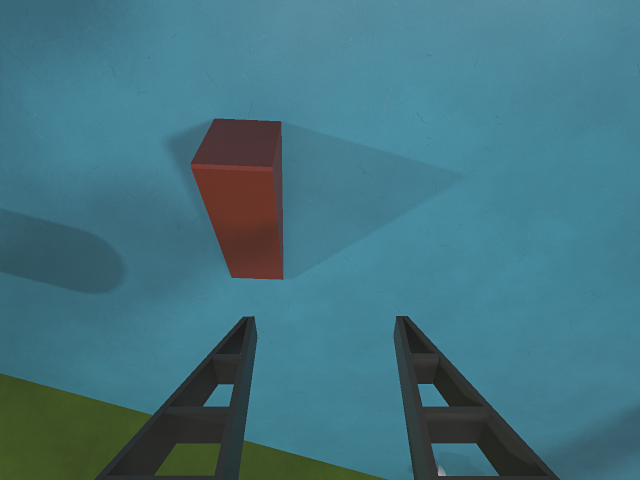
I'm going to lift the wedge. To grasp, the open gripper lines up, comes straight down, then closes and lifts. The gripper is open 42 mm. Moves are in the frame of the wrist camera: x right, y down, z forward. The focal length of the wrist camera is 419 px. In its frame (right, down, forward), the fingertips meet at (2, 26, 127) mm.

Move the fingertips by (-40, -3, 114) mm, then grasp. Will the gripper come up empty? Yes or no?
Yes

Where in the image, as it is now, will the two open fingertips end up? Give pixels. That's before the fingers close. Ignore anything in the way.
(216, 280) and (289, 280)
